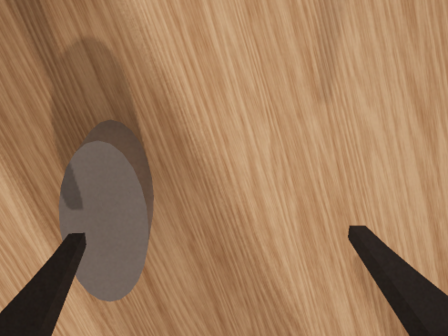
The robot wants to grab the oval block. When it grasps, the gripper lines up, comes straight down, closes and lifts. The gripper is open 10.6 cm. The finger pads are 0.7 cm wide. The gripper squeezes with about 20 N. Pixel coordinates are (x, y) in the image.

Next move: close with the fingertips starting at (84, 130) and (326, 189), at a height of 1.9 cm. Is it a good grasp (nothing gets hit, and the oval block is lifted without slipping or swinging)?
No
